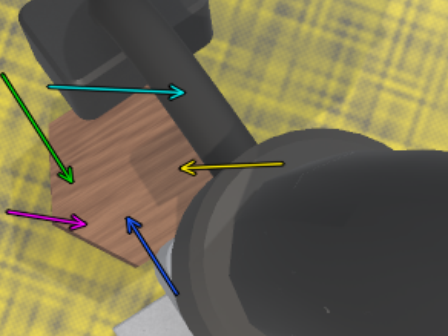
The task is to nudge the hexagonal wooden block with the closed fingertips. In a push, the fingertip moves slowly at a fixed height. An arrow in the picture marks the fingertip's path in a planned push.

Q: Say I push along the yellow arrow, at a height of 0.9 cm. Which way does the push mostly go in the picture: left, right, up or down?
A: left

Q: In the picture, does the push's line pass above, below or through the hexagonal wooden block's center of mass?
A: Through it

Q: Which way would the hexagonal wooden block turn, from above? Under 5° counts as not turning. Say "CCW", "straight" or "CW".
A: straight
